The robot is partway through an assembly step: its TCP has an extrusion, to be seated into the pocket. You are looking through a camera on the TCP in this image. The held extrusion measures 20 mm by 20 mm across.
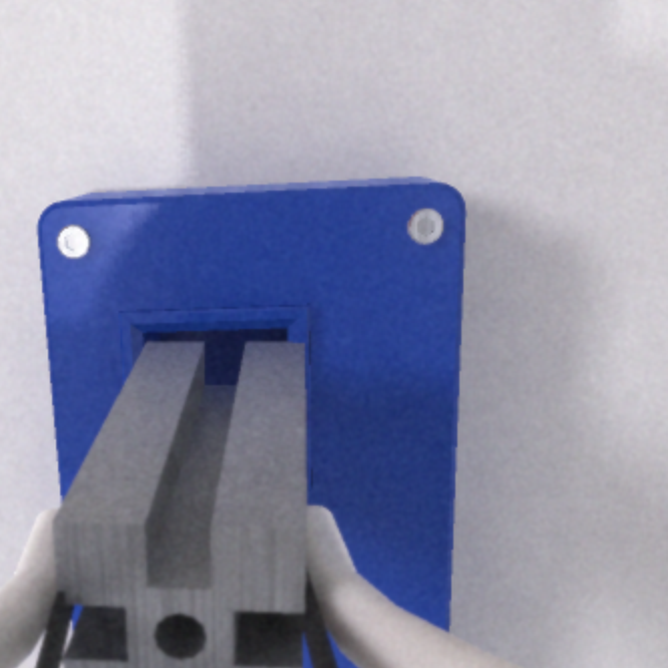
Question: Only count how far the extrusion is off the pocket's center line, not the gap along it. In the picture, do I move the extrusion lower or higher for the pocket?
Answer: Move it lower in the picture.

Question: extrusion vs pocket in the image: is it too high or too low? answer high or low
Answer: high

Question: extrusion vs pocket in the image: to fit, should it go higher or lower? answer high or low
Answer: low

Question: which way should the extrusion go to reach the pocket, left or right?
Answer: left

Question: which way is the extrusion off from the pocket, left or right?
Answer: right

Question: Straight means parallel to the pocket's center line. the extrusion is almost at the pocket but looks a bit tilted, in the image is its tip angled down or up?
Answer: its tip is angled up.

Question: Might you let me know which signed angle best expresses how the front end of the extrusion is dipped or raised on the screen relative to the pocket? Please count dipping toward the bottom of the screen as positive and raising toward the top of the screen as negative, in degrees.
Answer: -4.2°

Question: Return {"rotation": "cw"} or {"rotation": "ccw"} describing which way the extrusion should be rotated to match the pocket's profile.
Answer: {"rotation": "ccw"}

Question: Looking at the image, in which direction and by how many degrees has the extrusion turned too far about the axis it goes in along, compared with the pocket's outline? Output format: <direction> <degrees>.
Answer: clockwise 2.0

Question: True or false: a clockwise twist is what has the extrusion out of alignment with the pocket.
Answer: True
